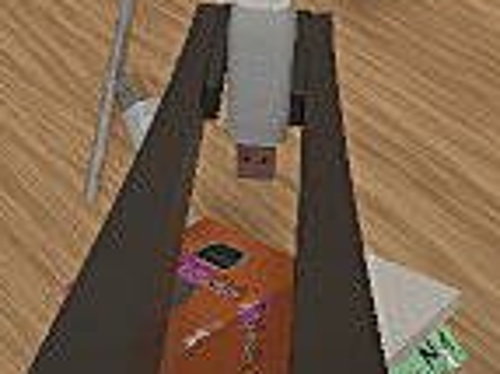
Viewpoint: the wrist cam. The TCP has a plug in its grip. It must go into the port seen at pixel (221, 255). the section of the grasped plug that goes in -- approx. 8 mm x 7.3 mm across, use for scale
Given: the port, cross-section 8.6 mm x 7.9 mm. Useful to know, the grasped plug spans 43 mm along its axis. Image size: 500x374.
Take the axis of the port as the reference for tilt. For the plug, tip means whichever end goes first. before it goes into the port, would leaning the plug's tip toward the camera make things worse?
no
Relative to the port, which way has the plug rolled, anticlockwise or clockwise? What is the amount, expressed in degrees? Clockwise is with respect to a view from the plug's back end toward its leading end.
Can't tell exactly from this view: somewhere between 7° anticlockwise and 47° anticlockwise. I'd look again from closer, or from another side.
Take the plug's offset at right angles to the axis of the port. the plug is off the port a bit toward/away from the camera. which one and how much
away, 7.2 mm
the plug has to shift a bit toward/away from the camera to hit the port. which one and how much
toward, 7.2 mm
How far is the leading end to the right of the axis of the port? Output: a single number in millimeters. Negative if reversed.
5.7
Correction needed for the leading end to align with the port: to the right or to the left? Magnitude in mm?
Left, 5.7 mm
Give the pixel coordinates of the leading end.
(256, 167)
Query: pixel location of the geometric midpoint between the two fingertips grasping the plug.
(264, 21)
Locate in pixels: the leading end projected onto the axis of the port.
(226, 179)
